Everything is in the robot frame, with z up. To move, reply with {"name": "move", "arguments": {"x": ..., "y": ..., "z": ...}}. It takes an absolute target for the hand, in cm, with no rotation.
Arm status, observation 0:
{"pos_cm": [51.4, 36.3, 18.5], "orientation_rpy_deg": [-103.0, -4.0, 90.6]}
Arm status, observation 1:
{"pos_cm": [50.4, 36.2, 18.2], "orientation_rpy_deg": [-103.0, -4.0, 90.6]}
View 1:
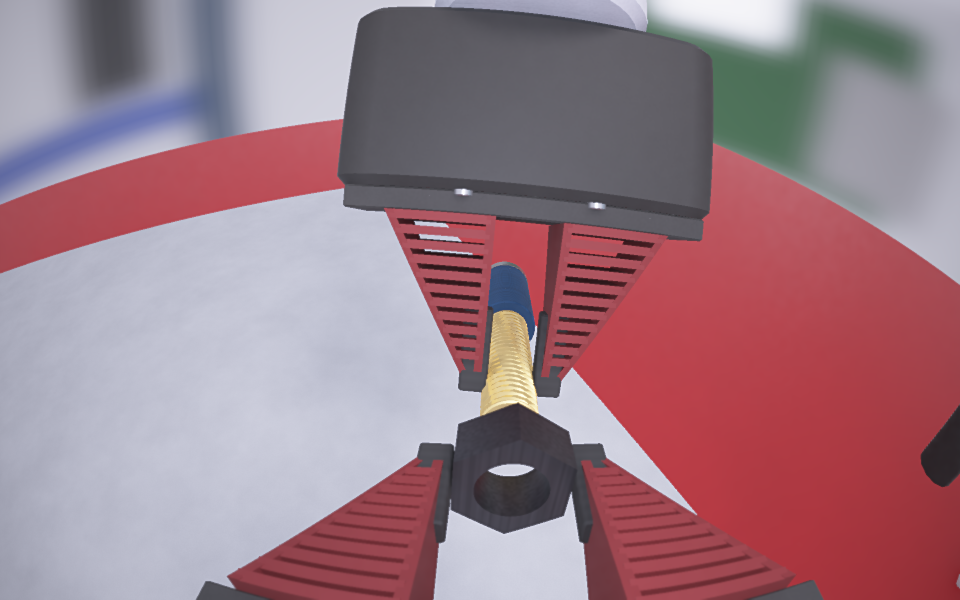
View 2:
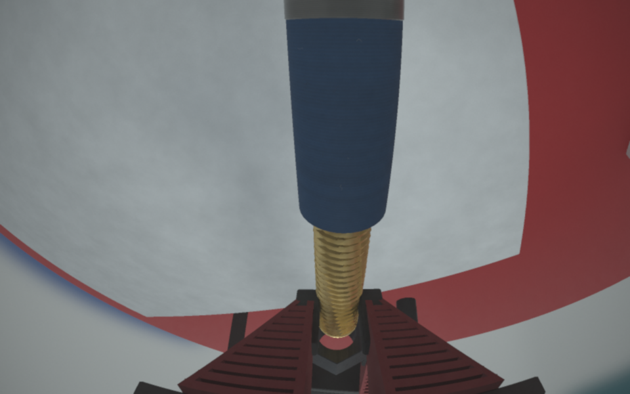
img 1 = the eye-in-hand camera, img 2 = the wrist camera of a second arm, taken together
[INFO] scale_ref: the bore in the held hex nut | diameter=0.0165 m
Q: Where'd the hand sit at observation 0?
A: [51.4, 36.3, 18.5]

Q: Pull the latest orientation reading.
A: [-103.0, -4.0, 90.6]

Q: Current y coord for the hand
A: 36.2 cm
